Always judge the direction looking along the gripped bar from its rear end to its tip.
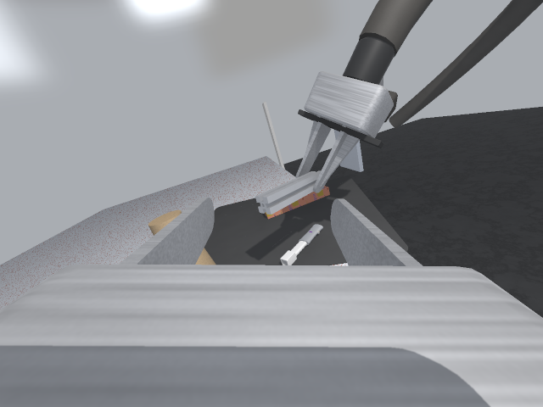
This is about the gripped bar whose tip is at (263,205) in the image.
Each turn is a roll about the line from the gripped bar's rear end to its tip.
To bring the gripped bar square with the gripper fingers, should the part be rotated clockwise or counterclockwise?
counterclockwise

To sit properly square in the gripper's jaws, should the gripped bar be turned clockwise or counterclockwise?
counterclockwise
